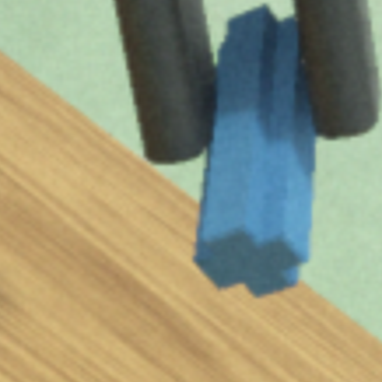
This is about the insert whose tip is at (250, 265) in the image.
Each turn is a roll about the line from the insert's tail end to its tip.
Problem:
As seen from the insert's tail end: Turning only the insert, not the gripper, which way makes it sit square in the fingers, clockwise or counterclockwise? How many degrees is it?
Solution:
19° counterclockwise
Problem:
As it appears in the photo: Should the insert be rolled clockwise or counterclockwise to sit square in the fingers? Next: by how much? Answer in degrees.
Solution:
19° clockwise
